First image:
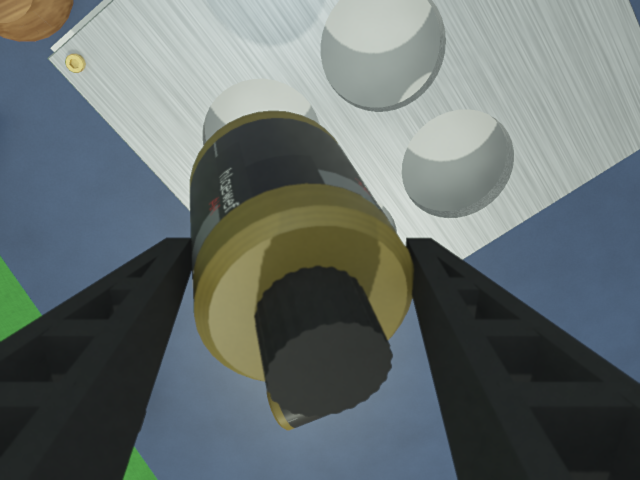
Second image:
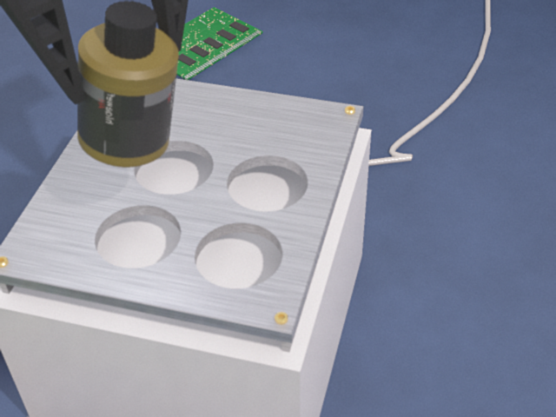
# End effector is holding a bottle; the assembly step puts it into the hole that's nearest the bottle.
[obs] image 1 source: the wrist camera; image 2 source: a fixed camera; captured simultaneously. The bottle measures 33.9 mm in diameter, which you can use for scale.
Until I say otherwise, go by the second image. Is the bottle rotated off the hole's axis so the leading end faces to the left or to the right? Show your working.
Leading end at [123, 140]
50 mm back along its center line: [130, 27]
If it were straight, that would be at [101, 26]
The difference has a component of 28.6 px to the right
At about 3.03 px/mm, that's 28.6 / 3.03 = 9.4 mm
Its back end leans asin(9.4 / 50) = 11° that way, so its leading end points to the left
Answer: left
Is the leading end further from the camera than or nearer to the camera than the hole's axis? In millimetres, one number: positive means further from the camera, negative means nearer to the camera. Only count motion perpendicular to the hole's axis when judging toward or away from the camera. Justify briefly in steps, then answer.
The second image: leading end at [123, 140], hole at [138, 235]
The first image: leading end at [270, 184], hole at [262, 139]
Let g be the gap along the axis, d the offset away from the second image's camera, and s the offset to the right in the second image
s ≈ 1.7 mm
In the second image it looks 36.1 mm out along the axis: 0.7 g + 0.72 d = 36.1
In the first image it looks 9.1 mm out along the axis: 0.27 g - 0.93 d + 0.25 s = 9.1
Solving: g = 47.1 mm, d = 4.3 mm
Answer: +4.3
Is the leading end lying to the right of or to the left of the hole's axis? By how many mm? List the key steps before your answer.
Leading end at [123, 140], hole at [138, 235]
Gap along the axis ≈ 47.3 mm
Pushed straight in, it lands at [140, 227]
Its miss has a component of 4.0 px to the right
Scale that way ≈ 2.45 px/mm
Offset = 4.0 / 2.45 = 1.6 mm
Answer: right, 1.6 mm
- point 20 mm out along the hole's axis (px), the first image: [259, 160]
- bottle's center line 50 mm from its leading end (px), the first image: [322, 345]
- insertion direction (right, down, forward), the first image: [-0.06, -0.44, 0.90]
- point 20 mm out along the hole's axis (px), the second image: [131, 200]
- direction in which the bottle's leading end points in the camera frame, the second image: [-0.17, 0.70, 0.69]
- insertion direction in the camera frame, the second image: [0.02, 0.70, 0.71]
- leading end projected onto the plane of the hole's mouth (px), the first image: [273, 128]
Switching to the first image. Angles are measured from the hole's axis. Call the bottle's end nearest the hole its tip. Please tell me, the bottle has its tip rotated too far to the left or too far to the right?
Too far to the left.
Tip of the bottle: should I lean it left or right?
Right.
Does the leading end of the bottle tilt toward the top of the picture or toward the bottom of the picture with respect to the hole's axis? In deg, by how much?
up, 6 degrees
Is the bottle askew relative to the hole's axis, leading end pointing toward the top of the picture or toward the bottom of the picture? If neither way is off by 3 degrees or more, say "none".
up
